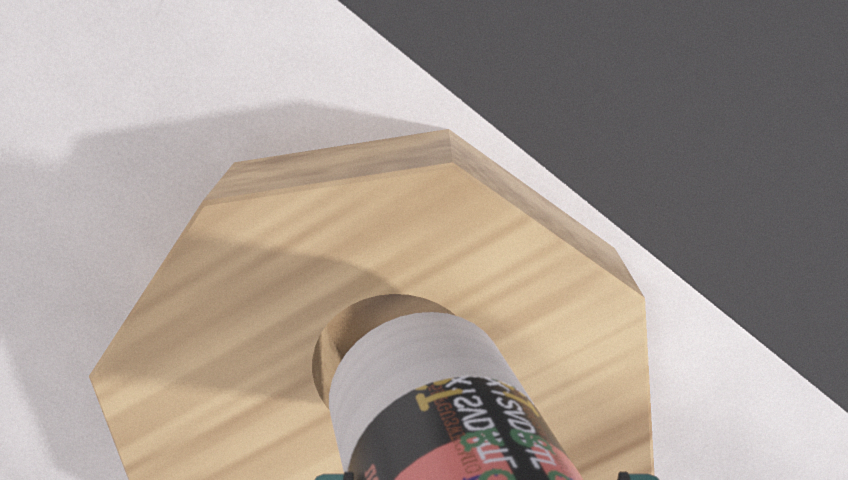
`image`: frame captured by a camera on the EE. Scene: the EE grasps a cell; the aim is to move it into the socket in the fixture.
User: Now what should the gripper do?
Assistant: Swing the cell's back end 14 degrees left, pivoting on its tip. Move the cell 4 mm left and 6 mm to the far side. Then guide it straight in.
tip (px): [418, 390]
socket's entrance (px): [396, 370]
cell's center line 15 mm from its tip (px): [439, 441]
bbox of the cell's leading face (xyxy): [328, 311, 502, 463]
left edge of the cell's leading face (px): [328, 400]
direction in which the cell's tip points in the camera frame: [-0.25, -0.38, 0.89]
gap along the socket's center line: 16 mm
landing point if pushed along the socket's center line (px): [418, 346]
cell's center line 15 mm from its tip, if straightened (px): [417, 442]
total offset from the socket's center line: 7 mm
